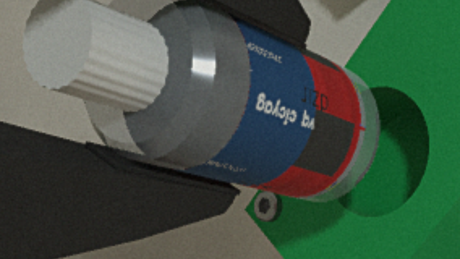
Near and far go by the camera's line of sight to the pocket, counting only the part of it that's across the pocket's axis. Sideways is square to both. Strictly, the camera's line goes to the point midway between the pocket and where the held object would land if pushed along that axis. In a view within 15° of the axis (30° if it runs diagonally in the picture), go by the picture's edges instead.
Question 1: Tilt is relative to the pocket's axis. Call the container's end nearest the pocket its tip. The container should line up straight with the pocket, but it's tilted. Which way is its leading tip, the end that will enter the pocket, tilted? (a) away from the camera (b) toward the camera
a
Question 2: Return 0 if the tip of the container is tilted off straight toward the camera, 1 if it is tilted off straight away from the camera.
1
